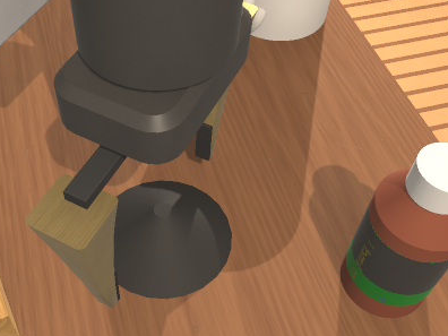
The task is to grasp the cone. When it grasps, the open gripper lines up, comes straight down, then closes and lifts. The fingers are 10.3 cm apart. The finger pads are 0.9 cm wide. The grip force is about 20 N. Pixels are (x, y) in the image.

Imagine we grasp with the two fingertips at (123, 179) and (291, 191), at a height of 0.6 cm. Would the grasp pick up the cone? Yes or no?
No
